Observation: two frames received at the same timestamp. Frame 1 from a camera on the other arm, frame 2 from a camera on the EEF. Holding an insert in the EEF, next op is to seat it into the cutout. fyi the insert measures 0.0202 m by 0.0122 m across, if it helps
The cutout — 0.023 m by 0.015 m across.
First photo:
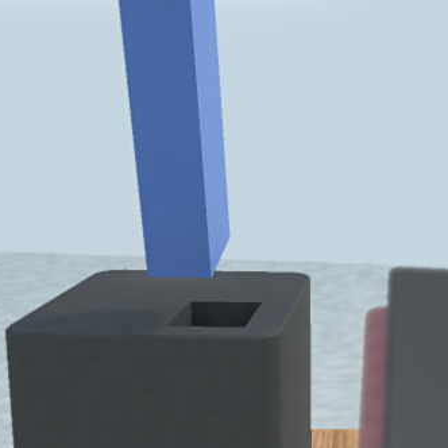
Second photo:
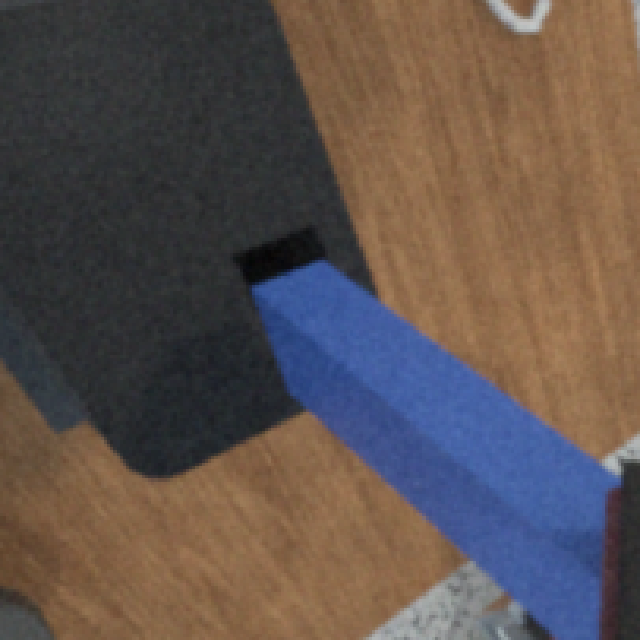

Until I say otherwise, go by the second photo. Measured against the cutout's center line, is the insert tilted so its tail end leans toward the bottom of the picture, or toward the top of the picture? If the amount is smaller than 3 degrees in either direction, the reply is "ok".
Down
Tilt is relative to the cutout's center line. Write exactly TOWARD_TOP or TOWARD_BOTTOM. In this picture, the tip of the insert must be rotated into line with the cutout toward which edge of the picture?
TOWARD_BOTTOM
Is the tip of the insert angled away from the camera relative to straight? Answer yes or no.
no
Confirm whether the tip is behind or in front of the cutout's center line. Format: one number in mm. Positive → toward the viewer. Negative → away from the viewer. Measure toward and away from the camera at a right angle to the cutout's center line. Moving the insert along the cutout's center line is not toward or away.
+3.2
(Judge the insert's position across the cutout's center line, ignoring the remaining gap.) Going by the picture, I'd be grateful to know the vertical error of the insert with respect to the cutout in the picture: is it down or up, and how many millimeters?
Down, 3.6 mm
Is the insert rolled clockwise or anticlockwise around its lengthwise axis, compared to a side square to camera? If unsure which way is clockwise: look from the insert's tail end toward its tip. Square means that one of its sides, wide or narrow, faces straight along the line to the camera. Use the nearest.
Clockwise
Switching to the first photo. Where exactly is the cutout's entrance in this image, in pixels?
x=216, y=313
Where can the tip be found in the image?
x=190, y=255
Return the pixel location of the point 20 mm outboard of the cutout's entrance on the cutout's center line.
x=213, y=213
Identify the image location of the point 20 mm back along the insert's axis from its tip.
x=182, y=158
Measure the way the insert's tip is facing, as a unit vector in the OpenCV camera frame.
[0.00, 0.89, 0.46]
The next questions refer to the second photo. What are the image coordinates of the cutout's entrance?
x=301, y=303
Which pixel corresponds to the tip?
x=305, y=328
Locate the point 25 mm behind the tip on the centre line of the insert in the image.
x=391, y=400
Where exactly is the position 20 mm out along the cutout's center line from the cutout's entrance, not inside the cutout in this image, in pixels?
x=354, y=327
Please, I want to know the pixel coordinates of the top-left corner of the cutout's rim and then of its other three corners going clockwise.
x=232, y=255, x=314, y=224, x=361, y=344, x=290, y=378
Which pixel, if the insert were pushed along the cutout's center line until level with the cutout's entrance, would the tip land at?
x=276, y=314
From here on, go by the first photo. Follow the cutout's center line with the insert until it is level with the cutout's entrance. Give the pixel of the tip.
x=192, y=313
